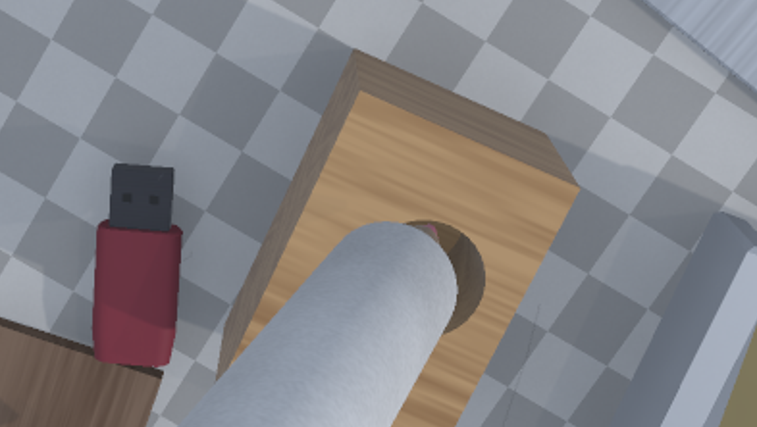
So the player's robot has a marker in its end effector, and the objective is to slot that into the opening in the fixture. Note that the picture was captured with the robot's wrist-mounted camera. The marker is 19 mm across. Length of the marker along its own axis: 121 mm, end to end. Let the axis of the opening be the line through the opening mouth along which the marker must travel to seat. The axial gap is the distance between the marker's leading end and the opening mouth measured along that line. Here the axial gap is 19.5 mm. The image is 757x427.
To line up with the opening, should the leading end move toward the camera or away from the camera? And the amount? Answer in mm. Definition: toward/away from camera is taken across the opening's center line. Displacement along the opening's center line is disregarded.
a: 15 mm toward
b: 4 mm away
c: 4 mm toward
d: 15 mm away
d

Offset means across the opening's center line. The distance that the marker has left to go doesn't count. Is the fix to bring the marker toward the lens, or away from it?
Away from the lens, 15 mm.

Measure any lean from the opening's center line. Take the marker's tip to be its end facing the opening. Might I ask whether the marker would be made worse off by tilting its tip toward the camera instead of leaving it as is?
No

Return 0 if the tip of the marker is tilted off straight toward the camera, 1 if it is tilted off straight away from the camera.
1

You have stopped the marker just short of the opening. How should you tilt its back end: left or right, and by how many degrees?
Right, 15°

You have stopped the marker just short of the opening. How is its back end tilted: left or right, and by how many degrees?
Left, 15°

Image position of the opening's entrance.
(422,279)

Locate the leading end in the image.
(429,230)

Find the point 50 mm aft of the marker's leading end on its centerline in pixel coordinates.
(353,338)

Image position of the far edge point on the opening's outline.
(435,336)

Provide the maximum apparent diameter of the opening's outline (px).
125 px

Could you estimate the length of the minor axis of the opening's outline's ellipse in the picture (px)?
117 px

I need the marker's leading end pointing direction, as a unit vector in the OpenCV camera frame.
[0.31, -0.26, 0.92]

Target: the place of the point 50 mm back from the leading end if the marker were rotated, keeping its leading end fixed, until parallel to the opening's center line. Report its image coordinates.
(458,346)

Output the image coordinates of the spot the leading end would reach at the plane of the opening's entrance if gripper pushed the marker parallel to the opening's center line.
(421,196)
